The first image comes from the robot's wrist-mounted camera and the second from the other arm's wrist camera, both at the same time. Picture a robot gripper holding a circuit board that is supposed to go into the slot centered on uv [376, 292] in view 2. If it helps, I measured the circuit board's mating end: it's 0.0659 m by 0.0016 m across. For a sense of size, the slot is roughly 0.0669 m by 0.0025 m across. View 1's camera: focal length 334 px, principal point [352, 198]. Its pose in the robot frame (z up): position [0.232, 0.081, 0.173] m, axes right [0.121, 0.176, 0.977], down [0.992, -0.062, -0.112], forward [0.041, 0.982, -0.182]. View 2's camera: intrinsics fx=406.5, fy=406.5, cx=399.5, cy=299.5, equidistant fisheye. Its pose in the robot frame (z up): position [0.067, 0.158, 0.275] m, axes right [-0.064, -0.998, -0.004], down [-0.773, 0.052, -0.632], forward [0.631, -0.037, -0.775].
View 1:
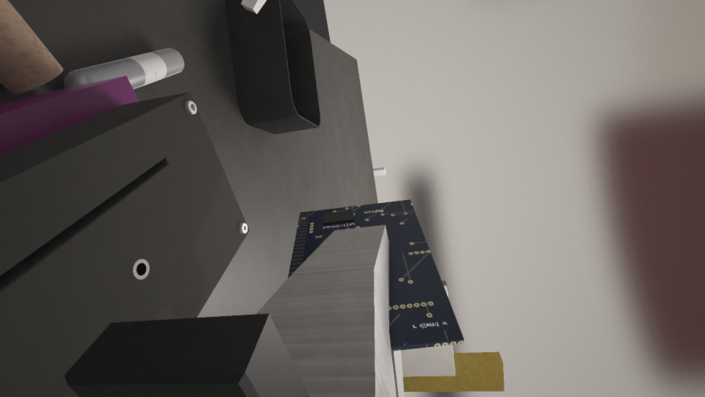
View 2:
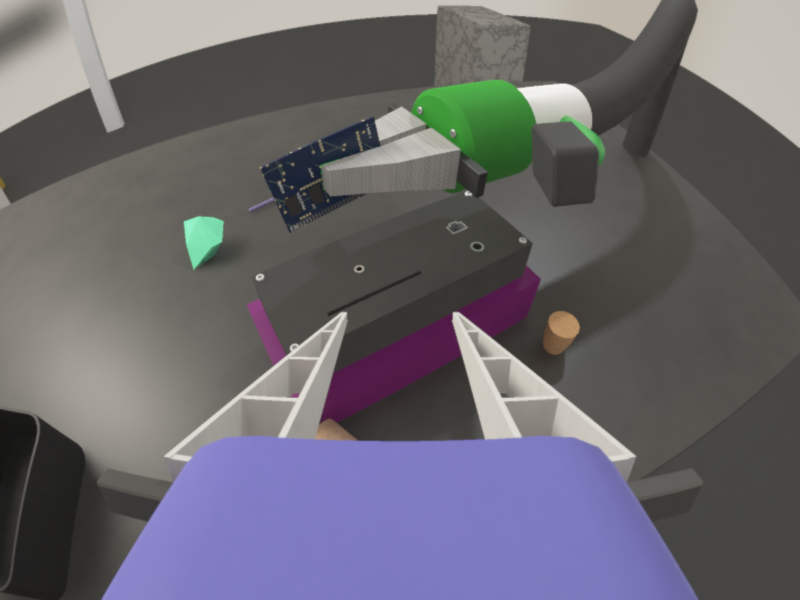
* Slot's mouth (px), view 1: [101, 209]
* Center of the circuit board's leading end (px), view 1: [290, 268]
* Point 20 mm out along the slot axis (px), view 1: [161, 201]
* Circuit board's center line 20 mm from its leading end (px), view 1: [351, 261]
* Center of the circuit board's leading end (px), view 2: [340, 206]
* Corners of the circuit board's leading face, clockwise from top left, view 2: [290, 231], [386, 183], [387, 184], [291, 232]
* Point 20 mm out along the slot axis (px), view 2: [374, 269]
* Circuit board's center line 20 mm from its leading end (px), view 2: [330, 178]
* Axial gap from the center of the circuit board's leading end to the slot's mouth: 47.8 mm
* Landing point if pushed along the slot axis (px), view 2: [347, 263]
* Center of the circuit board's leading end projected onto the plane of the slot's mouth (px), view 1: [161, 278]

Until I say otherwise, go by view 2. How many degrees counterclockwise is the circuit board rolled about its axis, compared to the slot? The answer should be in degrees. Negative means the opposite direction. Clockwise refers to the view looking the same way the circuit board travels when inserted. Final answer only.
-1

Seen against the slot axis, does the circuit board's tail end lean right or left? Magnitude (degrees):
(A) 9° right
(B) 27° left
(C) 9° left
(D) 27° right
C

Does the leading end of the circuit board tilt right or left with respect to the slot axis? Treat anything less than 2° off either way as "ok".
Right

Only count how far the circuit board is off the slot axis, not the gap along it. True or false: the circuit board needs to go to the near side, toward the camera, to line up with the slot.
True

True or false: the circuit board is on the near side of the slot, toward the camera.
False

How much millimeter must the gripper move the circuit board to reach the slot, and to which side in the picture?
16.4 mm to the right

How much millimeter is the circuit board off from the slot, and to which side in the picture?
16.4 mm to the left

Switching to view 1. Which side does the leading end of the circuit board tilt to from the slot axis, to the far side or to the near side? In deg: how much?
9° to the near side

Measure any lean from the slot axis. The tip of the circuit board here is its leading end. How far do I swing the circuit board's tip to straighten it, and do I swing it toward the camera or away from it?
9°, away from the camera

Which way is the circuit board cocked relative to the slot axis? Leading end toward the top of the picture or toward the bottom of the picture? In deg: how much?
1° down
